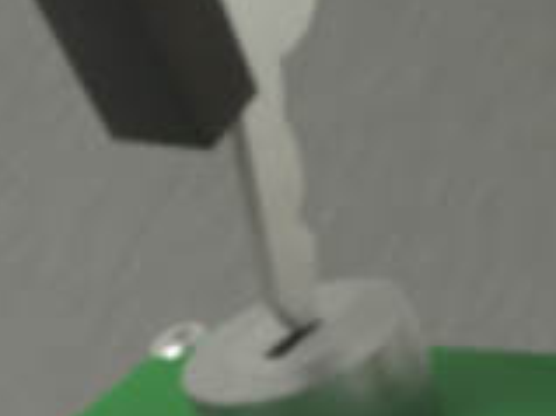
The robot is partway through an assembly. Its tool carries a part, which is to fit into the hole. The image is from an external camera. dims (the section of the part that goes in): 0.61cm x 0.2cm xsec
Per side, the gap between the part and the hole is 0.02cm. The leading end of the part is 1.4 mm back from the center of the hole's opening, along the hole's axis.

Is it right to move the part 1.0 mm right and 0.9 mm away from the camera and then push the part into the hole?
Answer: No. That move goes the wrong way. Tilt the part's tail end 10° left and 9° towards the camera, pivoting on its tip. Turn it 3° clockwise, as seen from its tail end. Move the part 1.0 mm left and 0.9 mm away from the camera. Then push it straight in.

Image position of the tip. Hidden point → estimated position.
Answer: (300,325)

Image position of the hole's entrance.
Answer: (294,339)

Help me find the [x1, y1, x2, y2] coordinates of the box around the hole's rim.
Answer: [261, 319, 326, 359]

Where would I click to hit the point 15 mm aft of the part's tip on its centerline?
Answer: (268,158)

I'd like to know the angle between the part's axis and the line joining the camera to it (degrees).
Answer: 76

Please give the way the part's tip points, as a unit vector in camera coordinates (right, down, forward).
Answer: [0.20, 0.91, 0.35]

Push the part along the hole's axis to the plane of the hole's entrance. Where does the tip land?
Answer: (305,339)
